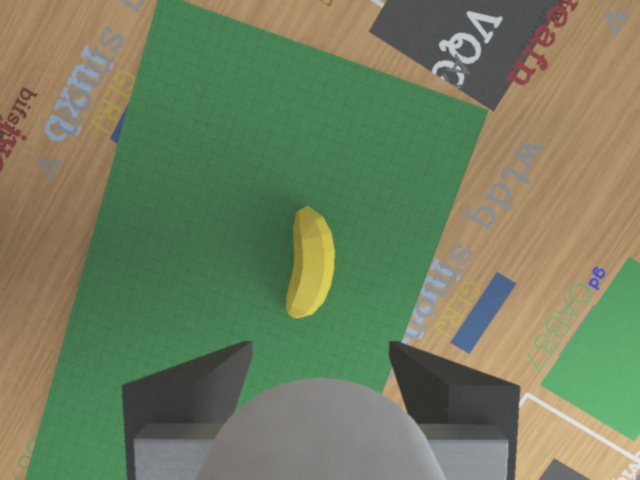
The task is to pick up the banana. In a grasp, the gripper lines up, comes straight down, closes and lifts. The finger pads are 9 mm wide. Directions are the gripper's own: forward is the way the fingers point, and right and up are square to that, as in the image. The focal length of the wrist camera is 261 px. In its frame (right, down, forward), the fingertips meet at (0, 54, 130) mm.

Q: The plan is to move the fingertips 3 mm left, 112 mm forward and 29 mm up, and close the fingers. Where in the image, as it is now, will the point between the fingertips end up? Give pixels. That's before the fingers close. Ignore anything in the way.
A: (317, 258)

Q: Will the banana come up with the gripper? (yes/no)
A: yes
